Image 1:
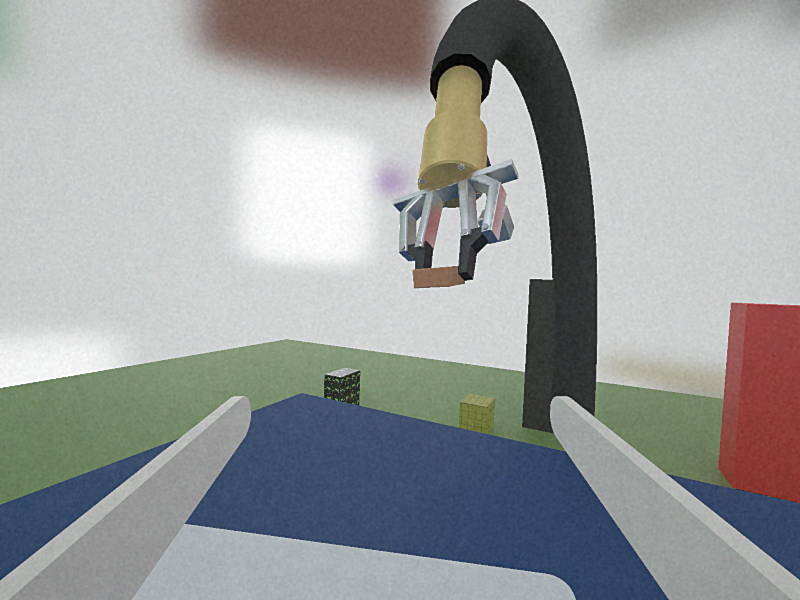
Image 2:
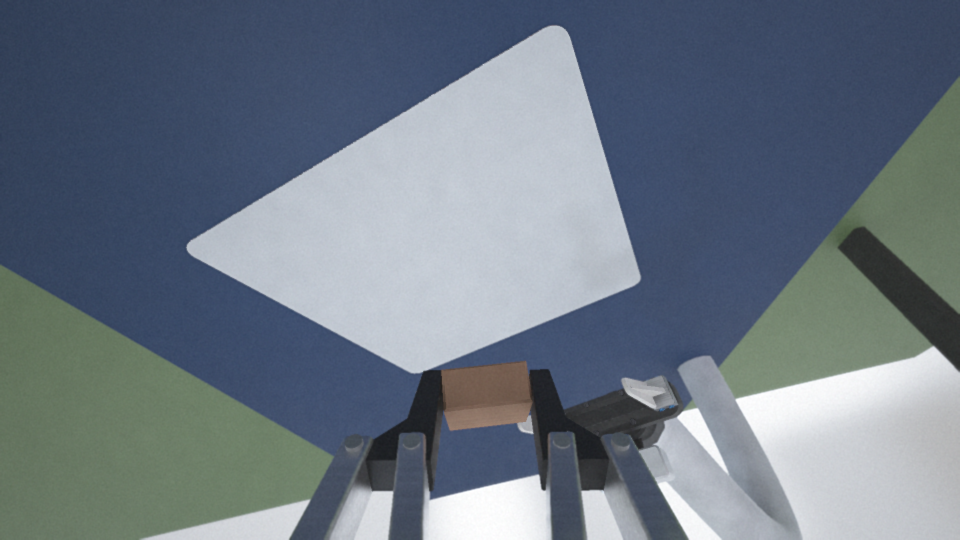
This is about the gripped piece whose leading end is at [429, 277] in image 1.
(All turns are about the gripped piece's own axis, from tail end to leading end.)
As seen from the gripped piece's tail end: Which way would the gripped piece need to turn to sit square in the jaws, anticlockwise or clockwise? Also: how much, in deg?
clockwise, 6°

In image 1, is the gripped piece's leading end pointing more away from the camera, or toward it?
toward

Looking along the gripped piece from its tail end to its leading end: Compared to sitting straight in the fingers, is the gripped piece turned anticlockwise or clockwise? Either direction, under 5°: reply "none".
anticlockwise

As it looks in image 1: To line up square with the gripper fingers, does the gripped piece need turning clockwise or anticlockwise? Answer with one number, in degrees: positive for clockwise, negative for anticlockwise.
-6

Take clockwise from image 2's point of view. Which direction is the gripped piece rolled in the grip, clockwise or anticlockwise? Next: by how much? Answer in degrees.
anticlockwise, 6°
